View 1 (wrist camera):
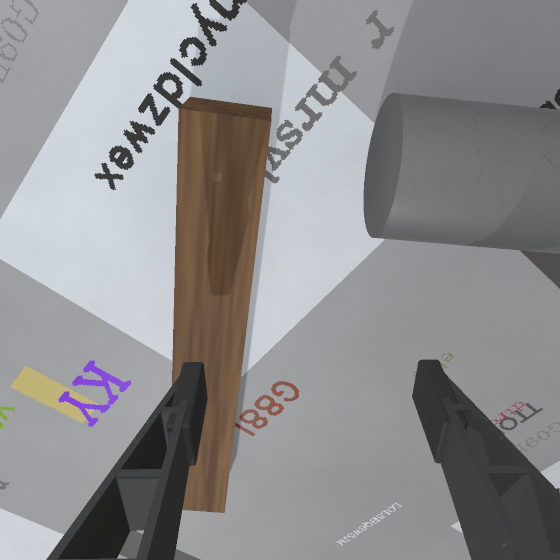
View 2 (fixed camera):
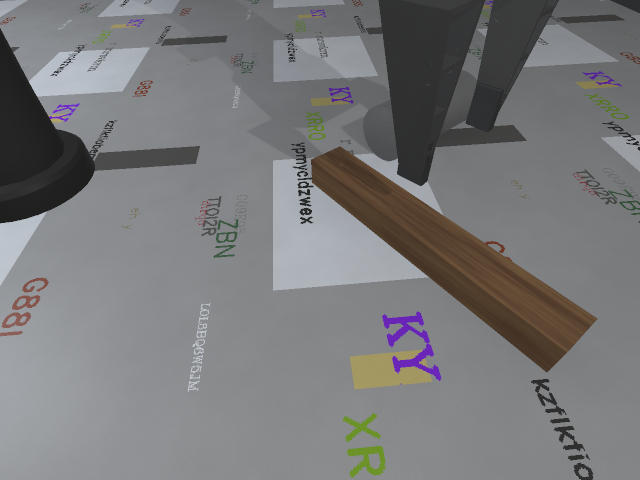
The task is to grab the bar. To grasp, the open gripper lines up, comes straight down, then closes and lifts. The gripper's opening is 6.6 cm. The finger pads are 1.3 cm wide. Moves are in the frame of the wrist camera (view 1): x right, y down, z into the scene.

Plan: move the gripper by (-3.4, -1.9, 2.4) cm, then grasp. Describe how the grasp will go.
It's held firmly, and lifts cleanly.

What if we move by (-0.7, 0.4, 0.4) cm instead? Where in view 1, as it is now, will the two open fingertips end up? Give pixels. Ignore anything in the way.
(187, 390) and (390, 388)

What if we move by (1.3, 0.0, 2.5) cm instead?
(252, 366) and (431, 364)

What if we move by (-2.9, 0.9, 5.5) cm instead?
(159, 375) and (312, 373)

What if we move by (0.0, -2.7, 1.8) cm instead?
(213, 292) and (400, 290)

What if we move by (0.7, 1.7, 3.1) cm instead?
(236, 406) and (409, 405)

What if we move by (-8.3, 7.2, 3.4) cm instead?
(7, 546) and (177, 545)
